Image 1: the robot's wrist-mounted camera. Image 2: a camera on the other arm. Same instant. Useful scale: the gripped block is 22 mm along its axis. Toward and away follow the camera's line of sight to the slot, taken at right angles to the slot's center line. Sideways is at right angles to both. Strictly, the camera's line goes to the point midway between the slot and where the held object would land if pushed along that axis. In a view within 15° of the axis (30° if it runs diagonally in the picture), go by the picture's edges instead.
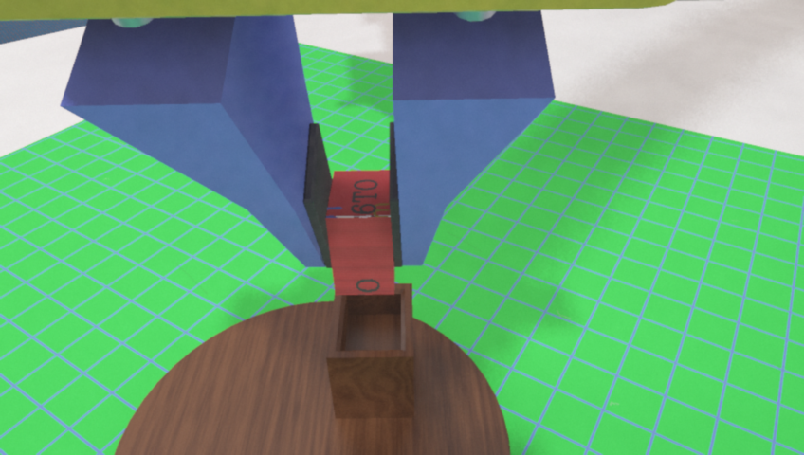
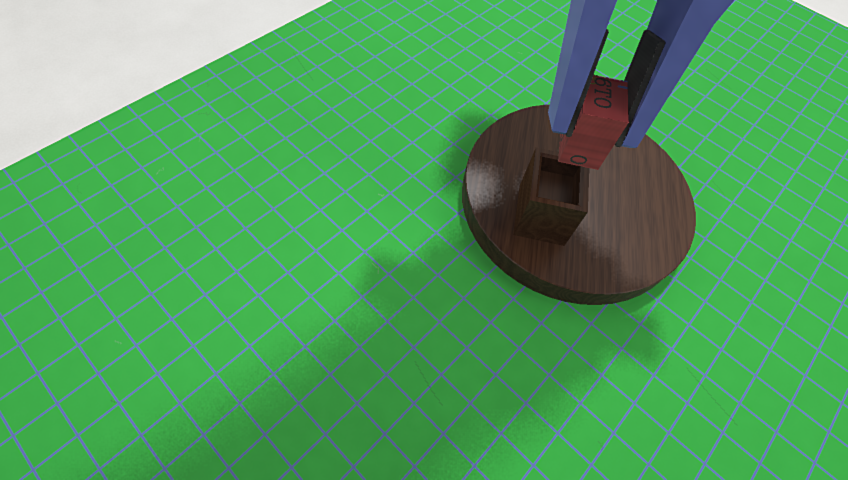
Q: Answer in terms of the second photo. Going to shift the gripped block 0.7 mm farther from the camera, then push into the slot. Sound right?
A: No. That move goes the wrong way. Move the gripped block 0.7 mm closer to the camera. Then slide it straight in.
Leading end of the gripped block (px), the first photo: (366, 268)
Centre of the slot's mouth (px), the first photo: (372, 318)
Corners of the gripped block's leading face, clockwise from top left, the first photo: (341, 244), (395, 244), (394, 294), (335, 295)
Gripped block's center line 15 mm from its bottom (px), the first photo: (363, 218)
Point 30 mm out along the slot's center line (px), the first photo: (365, 227)
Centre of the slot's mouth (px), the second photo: (560, 178)
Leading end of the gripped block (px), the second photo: (579, 145)
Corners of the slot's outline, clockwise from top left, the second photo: (543, 154), (581, 162), (579, 203), (538, 195)
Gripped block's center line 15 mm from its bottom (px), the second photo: (596, 114)
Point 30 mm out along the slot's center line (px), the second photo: (591, 121)
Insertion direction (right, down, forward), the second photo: [-0.06, 0.49, 0.87]
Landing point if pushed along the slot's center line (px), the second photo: (561, 177)
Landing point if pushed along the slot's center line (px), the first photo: (370, 319)
